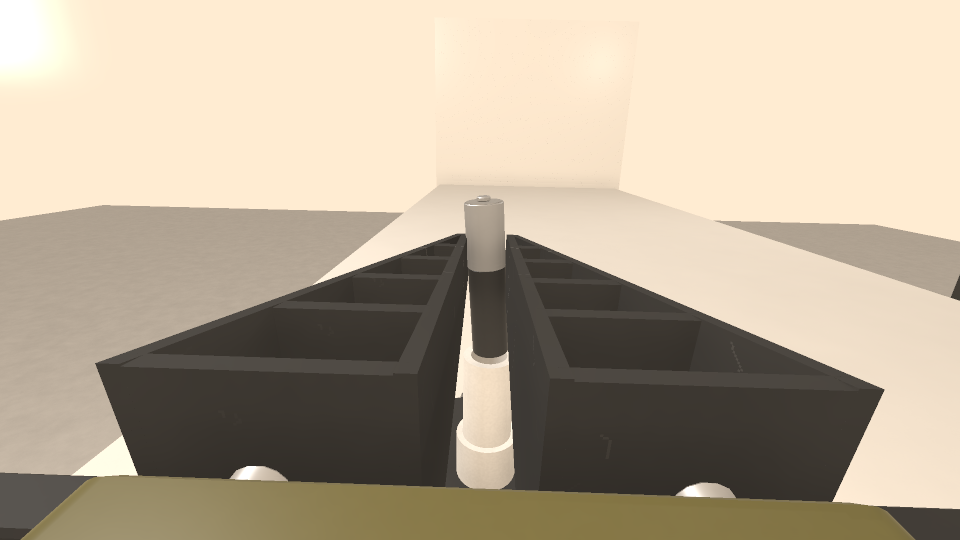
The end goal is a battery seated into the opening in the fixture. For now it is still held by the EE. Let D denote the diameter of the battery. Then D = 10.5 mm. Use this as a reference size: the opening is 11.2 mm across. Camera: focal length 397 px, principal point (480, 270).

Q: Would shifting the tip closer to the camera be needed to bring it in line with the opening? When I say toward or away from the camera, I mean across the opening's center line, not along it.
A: no

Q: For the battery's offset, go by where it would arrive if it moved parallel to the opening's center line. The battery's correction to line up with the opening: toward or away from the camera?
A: Away

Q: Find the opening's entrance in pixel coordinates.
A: (489, 354)

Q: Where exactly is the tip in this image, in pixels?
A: (490, 349)

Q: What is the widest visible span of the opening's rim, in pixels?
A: 36 px

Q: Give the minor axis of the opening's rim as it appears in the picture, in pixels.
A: 18 px

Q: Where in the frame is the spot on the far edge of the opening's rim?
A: (489, 346)

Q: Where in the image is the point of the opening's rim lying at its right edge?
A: (507, 355)

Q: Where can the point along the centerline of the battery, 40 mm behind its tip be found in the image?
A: (484, 216)

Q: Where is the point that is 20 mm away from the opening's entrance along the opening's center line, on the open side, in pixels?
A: (491, 294)

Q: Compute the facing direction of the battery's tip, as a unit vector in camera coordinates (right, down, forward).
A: [0.05, 0.95, 0.32]

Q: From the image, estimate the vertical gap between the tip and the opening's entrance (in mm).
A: 4.0 mm

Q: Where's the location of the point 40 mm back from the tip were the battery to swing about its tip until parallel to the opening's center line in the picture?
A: (495, 215)

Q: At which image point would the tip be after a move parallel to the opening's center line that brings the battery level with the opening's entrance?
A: (490, 361)
